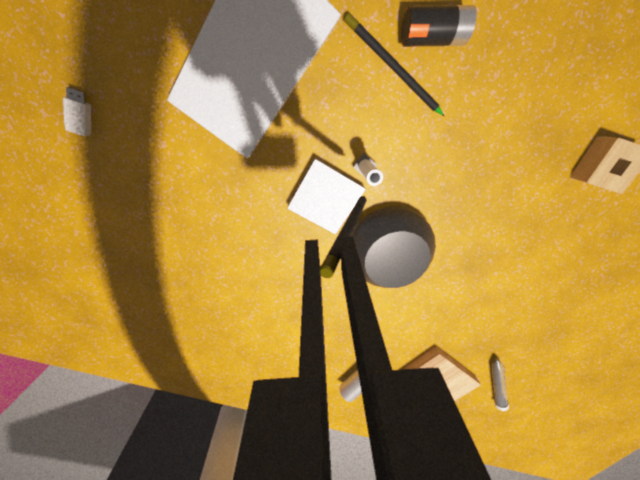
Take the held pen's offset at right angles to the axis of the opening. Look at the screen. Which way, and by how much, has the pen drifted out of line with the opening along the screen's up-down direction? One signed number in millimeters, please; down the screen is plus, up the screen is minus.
+13.6 mm
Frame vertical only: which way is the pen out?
Toward the bottom
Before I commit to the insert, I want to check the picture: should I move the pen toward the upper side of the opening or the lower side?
Move it toward the upper side in the picture.
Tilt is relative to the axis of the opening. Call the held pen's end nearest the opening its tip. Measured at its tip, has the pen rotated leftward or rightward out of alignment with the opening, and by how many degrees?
Rightward, 18.1°
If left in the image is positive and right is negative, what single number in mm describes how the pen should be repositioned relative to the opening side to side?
-8.9 mm
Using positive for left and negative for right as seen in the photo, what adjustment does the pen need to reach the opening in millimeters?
-8.9 mm
